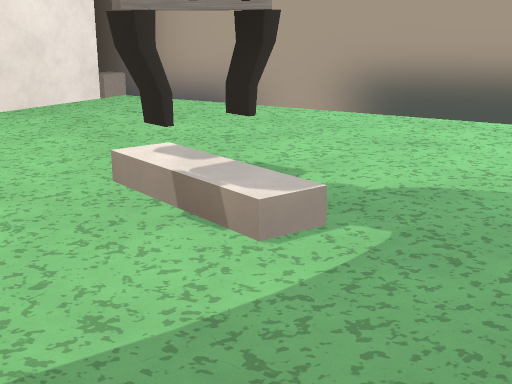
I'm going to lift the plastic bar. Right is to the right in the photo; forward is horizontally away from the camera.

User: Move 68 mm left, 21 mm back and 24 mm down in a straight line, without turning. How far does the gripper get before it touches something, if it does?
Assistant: All the way
